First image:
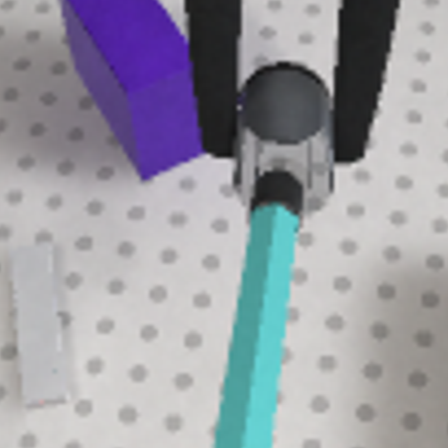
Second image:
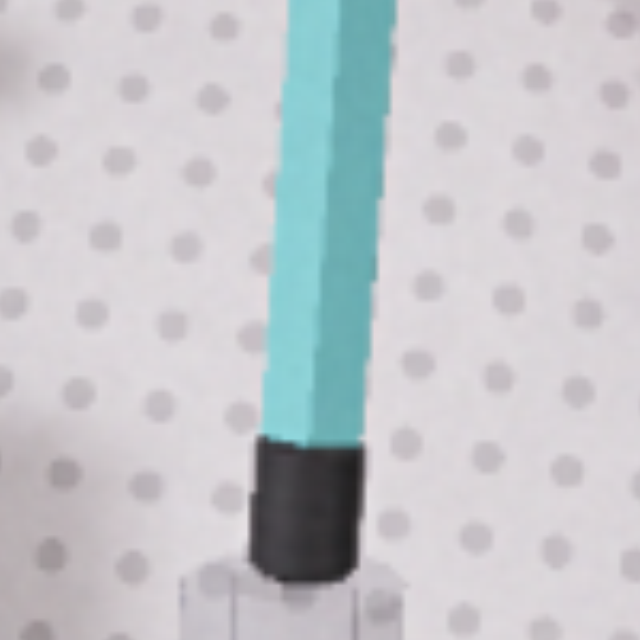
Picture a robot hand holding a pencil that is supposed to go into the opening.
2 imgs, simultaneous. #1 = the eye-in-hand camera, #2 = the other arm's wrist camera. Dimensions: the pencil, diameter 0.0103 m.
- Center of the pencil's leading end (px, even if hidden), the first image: (279, 187)
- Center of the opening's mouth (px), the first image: (283, 181)
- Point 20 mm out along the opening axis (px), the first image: (283, 239)
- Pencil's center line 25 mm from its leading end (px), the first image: (268, 261)
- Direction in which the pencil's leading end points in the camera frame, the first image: [0.11, -0.76, 0.64]
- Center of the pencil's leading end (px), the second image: (302, 572)
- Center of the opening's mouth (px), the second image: (292, 581)
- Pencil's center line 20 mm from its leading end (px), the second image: (318, 356)
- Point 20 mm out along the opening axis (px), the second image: (292, 364)
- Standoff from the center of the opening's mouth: 0 mm
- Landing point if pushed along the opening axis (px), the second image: (302, 577)
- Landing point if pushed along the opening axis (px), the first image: (279, 186)
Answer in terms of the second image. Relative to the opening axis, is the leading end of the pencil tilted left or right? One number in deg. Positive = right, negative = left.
-4
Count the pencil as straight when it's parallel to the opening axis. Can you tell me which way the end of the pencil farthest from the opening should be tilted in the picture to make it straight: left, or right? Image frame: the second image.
Left
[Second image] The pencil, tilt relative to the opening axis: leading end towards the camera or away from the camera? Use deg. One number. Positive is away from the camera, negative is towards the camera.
0
